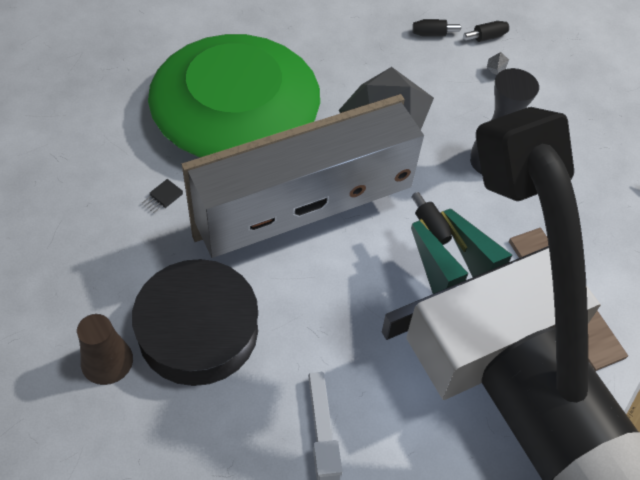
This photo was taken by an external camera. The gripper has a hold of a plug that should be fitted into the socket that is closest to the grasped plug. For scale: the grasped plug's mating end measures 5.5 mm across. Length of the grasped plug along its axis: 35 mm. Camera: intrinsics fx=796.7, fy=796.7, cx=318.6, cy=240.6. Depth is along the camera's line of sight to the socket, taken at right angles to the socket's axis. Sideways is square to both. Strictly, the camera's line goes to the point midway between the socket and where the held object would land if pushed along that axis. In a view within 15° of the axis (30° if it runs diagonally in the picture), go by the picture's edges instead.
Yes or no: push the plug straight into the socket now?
Yes. It's lined up and straight, so slide it straight in.
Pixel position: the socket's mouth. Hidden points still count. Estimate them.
(402, 175)
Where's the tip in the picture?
(414, 194)
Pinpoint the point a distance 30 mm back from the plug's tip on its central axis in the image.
(441, 234)
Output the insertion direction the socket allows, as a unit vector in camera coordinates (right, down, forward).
[-0.42, -0.77, 0.48]
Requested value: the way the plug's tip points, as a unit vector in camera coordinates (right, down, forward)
[-0.43, -0.76, 0.48]
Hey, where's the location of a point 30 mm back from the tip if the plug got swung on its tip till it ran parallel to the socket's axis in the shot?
(441, 234)
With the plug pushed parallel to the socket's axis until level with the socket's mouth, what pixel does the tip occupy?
(402, 175)
